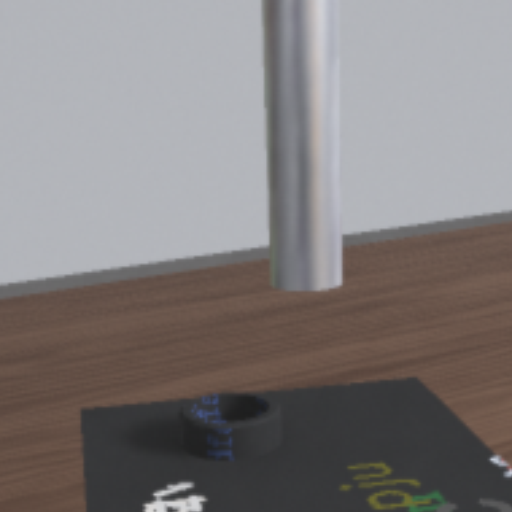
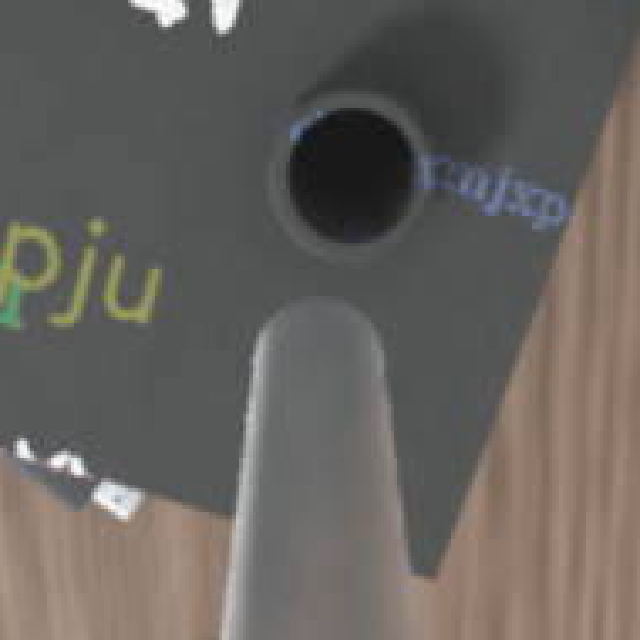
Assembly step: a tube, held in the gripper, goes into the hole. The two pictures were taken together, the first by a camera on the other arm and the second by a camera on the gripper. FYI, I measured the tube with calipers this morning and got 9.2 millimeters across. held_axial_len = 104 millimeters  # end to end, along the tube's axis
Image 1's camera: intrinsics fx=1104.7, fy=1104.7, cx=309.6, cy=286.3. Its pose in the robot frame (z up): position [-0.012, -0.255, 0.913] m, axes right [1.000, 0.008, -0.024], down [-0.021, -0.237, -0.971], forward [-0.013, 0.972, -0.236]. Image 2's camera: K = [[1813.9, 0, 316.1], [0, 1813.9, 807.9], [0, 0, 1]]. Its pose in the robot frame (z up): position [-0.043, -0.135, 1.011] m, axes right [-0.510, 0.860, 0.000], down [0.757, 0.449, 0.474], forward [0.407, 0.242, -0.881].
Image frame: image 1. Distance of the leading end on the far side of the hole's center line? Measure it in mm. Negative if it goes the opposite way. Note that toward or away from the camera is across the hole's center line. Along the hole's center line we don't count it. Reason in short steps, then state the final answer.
Leading end at (306, 282), hole at (230, 407)
Gap along the axis ≈ 15.5 mm
Pushed straight in, it lands at (309, 398)
Its miss has a component of 6.4 px farther from the camera
Scale that way ≈ 2.6 px/mm
Offset = 6.4 / 2.6 = 2.5 mm
So: 2.5

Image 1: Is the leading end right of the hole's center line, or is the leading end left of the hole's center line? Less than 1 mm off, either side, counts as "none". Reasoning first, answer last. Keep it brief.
Leading end at (306, 282), hole at (230, 407)
Gap along the axis ≈ 15.5 mm
Pushed straight in, it lands at (309, 398)
Its miss has a component of 79.7 px right
Scale that way ≈ 7.71 px/mm
Offset = 79.7 / 7.71 = 10.3 mm
So: Right
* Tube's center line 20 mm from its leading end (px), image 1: (302, 125)
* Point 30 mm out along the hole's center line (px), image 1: (220, 175)
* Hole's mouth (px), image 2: (352, 177)
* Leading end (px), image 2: (318, 362)
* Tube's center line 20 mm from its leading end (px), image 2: (319, 444)
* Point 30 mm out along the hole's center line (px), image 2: (360, 257)
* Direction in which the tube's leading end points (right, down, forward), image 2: [0.00, -0.47, 0.88]
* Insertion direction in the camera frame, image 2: [0.00, -0.47, 0.88]
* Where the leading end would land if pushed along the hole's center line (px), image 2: (318, 311)

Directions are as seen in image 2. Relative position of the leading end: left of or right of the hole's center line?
Left
